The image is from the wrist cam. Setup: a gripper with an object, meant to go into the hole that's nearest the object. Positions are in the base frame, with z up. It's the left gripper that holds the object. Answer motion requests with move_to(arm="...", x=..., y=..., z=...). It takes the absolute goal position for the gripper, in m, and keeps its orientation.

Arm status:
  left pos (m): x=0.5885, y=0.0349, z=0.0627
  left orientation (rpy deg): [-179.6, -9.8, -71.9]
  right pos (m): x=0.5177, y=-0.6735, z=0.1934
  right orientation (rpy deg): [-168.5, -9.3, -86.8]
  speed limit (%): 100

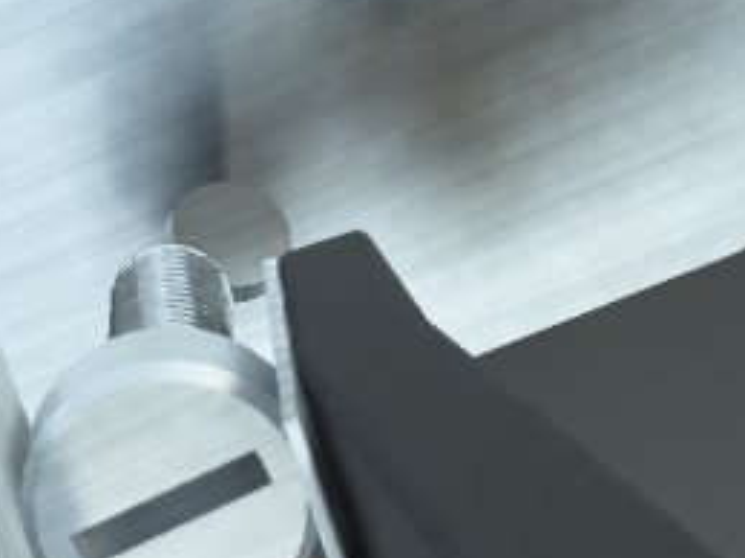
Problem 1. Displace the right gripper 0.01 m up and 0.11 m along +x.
move_to(arm="right", x=0.6277, y=-0.6735, z=0.2034)
